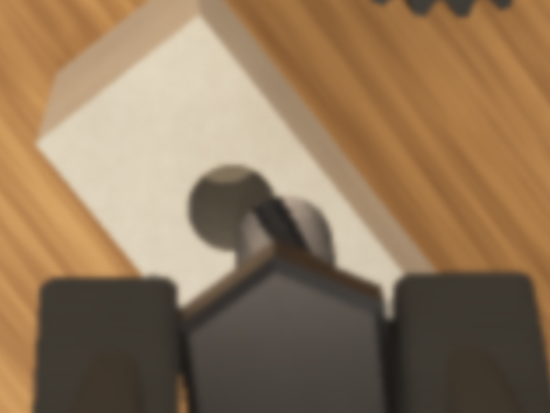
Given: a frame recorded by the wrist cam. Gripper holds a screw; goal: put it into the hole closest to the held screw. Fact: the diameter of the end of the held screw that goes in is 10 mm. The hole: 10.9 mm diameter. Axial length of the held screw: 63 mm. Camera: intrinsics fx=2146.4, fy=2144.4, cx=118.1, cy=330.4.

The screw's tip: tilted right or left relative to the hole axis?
right

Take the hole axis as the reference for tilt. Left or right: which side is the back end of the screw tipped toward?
Left

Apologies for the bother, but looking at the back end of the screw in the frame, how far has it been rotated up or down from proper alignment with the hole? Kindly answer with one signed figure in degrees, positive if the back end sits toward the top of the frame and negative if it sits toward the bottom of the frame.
+5°

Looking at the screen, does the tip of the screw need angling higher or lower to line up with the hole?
Higher

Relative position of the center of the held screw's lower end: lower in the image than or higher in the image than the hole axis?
higher

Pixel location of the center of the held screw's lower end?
(285, 242)

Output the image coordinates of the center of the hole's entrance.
(232, 208)

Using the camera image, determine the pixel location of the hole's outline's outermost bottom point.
(231, 252)

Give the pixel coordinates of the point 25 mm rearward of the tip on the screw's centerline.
(285, 286)

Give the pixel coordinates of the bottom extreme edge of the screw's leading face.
(284, 288)

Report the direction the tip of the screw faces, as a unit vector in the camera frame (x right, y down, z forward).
[0.07, -0.20, 0.98]

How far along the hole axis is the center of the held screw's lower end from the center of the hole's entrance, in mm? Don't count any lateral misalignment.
Can't tell exactly when looking along the axis: probably 19 to 46 mm. A look from the side would help.

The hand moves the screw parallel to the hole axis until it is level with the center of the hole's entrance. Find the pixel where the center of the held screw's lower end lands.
(267, 158)
